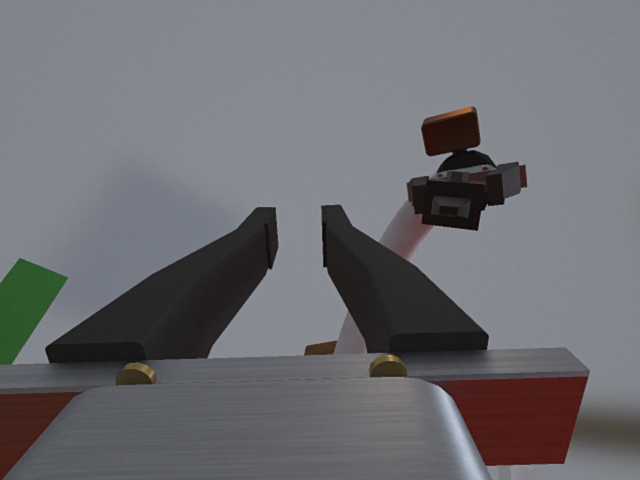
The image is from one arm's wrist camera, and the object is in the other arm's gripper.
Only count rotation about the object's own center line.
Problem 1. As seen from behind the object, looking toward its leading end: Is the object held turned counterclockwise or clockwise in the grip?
counterclockwise

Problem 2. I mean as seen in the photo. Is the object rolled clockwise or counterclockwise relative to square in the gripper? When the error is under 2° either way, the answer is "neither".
clockwise

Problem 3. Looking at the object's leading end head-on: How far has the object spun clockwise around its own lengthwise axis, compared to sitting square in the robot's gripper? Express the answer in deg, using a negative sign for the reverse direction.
13
